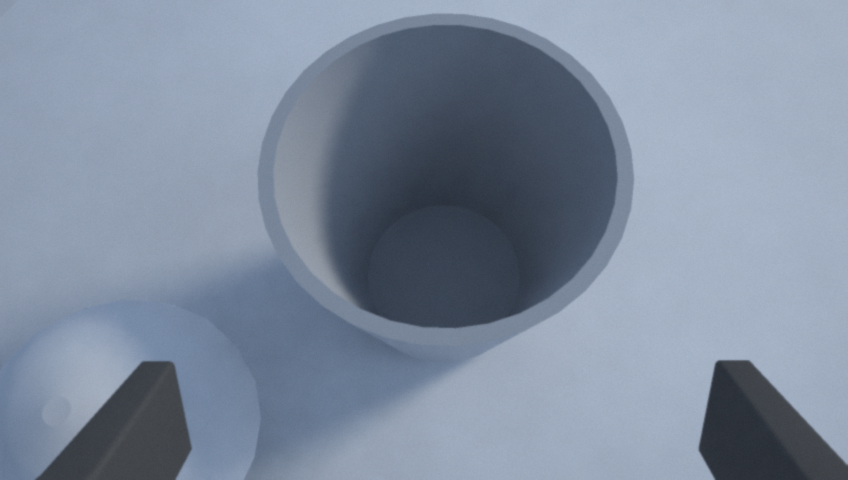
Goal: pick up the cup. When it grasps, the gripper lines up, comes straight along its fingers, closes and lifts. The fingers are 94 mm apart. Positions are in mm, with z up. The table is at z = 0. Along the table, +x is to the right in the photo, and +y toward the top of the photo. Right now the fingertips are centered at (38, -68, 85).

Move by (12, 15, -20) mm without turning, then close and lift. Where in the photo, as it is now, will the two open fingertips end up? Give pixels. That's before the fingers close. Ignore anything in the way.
(281, 346) and (712, 345)

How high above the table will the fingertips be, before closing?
65 mm

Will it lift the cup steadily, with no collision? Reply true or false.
false

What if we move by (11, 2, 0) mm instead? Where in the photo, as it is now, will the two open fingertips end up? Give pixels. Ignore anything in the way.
(242, 398) and (765, 398)
